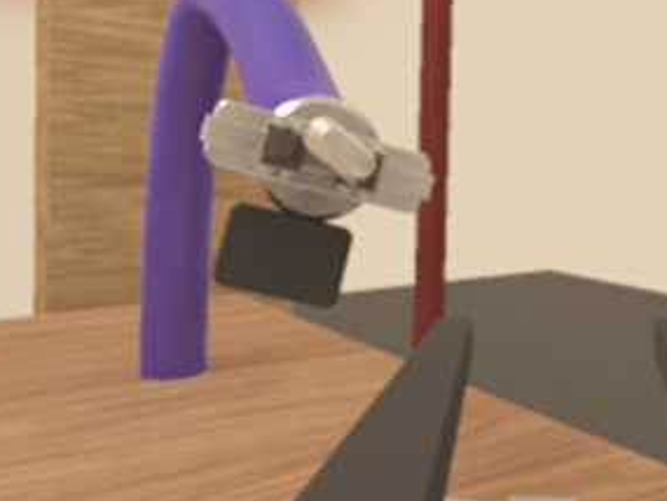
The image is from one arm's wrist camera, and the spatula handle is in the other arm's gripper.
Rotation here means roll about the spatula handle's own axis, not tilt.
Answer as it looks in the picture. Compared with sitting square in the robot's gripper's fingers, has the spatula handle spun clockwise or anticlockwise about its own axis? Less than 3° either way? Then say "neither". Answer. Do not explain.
clockwise
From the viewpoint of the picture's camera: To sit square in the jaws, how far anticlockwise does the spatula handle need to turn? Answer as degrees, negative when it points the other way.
24
